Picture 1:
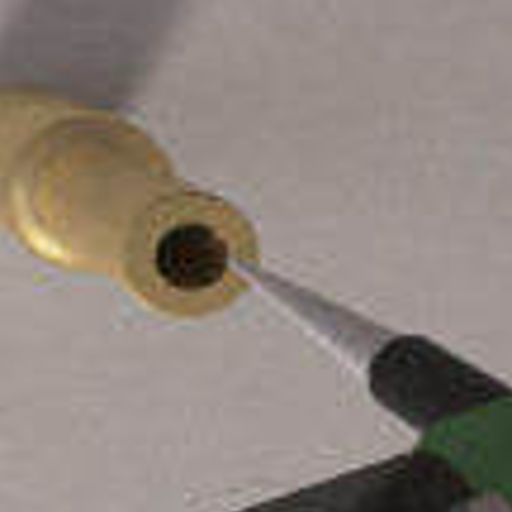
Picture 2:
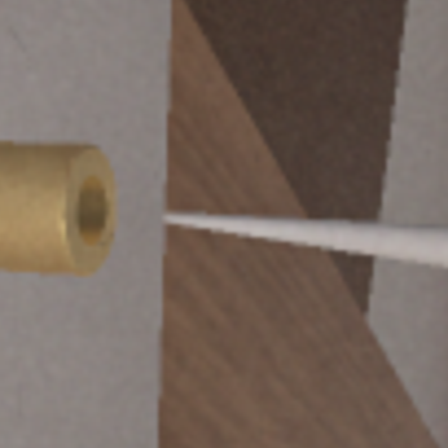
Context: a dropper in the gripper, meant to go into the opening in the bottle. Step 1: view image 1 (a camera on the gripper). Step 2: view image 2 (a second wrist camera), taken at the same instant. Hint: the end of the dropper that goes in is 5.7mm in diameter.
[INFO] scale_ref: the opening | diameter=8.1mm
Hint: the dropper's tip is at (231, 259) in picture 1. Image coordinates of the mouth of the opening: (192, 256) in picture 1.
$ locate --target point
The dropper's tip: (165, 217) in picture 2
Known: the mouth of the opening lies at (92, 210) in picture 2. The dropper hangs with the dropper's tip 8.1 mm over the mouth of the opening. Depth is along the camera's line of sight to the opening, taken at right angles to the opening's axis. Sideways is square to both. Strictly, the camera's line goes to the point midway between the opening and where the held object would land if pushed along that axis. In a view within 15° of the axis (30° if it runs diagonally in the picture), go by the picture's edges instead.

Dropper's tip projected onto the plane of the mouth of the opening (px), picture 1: (210, 247)
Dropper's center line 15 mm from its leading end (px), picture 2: (293, 230)

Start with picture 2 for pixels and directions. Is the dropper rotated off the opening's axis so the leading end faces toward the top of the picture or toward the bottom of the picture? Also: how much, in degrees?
2.9° up

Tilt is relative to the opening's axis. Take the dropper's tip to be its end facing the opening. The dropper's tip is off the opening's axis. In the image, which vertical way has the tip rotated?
Up
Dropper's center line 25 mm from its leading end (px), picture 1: (317, 315)

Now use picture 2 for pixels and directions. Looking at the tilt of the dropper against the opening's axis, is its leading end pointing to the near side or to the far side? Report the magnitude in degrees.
0.0°

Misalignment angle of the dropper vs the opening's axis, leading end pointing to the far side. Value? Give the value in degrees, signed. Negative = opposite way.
0.0
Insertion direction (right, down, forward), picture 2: [-0.95, -0.06, 0.29]
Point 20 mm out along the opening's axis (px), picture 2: (261, 218)

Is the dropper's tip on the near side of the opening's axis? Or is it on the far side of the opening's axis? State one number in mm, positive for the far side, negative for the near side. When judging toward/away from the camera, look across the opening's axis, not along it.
2.1

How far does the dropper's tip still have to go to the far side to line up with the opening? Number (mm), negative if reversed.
-2.1
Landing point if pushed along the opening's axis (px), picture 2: (100, 214)
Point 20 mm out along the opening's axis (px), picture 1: (247, 290)

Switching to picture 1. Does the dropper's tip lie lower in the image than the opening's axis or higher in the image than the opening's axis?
Higher

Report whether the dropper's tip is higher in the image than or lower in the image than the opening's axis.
Higher
